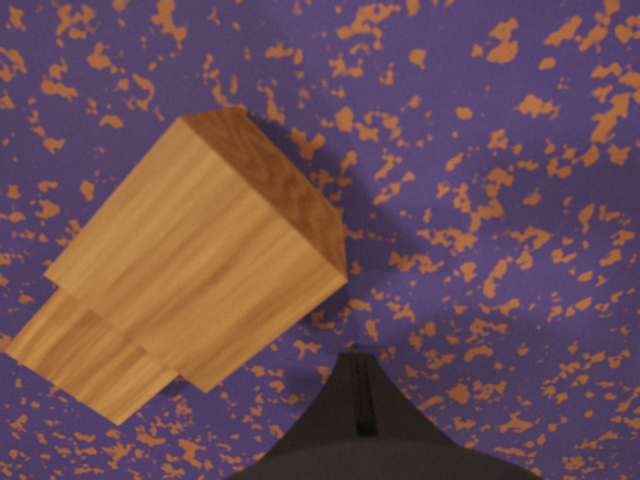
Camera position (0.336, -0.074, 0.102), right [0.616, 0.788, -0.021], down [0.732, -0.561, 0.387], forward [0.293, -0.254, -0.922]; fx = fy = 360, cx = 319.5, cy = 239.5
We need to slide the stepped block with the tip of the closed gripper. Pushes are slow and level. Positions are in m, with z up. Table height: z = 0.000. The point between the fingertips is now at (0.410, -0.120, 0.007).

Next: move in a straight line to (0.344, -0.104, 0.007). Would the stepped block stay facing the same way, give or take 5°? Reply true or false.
false
